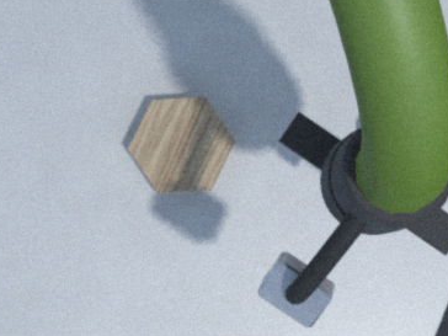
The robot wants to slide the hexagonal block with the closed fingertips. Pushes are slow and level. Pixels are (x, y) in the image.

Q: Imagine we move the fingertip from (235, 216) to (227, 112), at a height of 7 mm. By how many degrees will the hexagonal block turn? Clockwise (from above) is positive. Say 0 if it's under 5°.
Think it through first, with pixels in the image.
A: In the image, it goes mostly up.
The center of mass is at (181, 145).
The push's line passes right of the center of mass.
Pushing up, right of the center of mass, turns it counterclockwise.
Answer: -24
